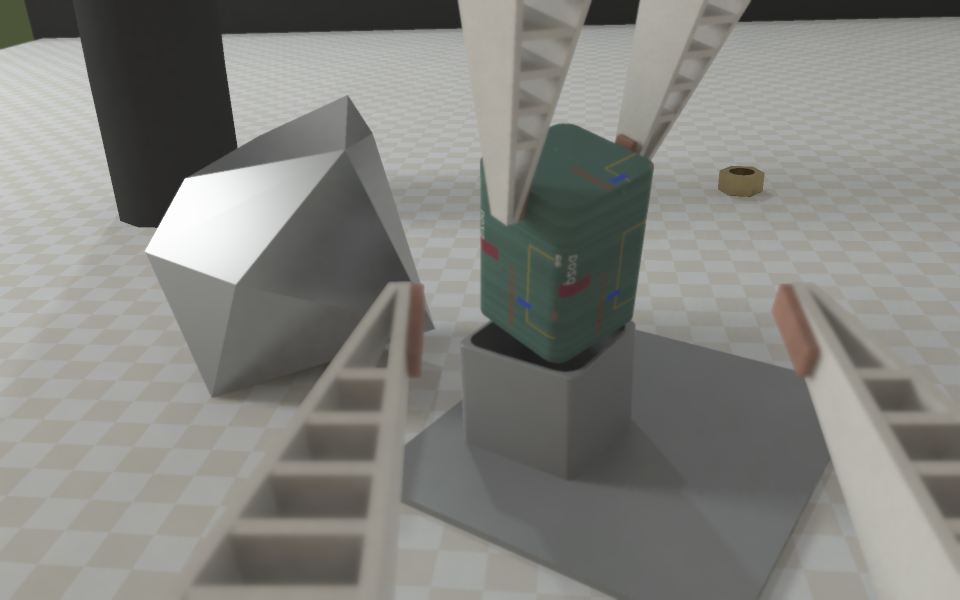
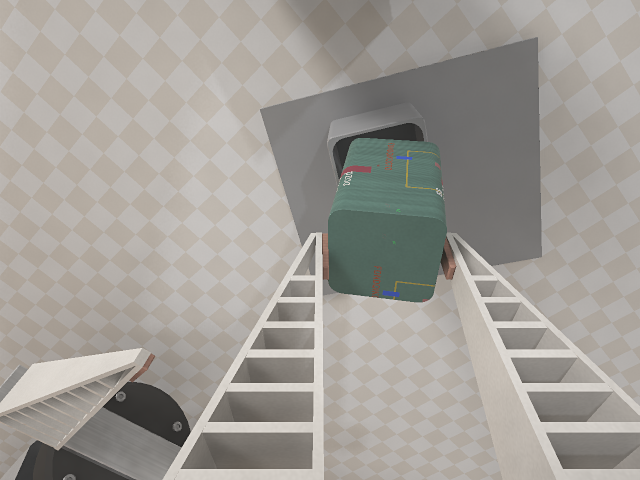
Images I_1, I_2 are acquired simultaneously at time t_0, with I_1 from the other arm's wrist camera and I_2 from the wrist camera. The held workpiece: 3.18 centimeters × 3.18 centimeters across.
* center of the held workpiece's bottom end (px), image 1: (556, 311)
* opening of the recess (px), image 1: (548, 332)
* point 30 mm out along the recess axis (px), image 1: (548, 229)
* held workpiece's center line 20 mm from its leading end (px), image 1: (560, 251)
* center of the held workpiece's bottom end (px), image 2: (390, 179)
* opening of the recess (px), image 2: (382, 174)
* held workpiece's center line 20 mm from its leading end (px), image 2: (387, 209)
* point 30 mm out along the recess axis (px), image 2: (389, 203)
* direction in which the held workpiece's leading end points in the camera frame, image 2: [0.18, -0.61, 0.77]
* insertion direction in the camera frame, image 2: [0.06, -0.46, 0.89]
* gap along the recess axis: 5.5 mm
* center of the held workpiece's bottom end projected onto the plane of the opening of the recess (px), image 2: (389, 175)
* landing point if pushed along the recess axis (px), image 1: (556, 329)
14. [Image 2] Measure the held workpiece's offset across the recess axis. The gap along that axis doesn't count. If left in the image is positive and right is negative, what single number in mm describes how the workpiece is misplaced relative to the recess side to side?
-2.4 mm
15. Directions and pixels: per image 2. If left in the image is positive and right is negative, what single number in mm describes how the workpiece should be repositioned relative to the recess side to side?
+2.4 mm
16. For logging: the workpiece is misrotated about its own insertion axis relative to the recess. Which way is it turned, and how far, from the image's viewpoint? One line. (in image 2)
clockwise 15 degrees
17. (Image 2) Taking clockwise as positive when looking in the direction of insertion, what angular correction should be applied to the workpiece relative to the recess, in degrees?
-15°
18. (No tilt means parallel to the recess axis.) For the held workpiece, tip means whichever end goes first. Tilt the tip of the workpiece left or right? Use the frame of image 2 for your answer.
Left
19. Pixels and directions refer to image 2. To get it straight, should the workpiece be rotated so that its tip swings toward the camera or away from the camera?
Away from the camera
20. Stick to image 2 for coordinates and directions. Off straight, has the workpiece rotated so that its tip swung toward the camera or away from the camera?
Toward the camera
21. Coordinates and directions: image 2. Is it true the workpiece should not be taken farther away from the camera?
Yes
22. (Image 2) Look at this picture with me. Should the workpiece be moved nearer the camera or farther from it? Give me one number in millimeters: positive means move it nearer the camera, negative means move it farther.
+1.1 mm
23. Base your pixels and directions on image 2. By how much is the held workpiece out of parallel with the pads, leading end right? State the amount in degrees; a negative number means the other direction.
11
